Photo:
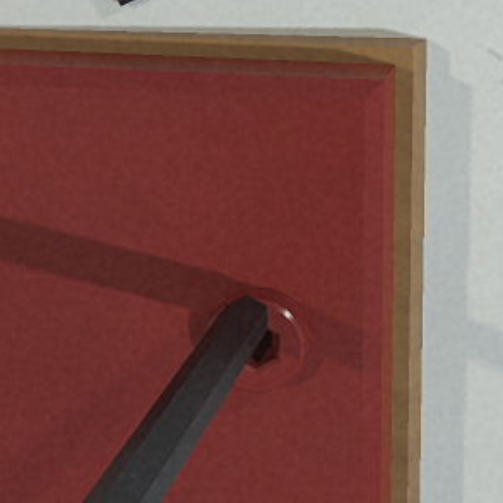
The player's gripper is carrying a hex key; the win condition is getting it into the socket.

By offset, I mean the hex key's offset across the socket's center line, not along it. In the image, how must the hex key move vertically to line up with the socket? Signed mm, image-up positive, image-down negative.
-4 mm
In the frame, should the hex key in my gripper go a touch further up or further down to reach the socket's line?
down
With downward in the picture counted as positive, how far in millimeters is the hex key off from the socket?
-4 mm
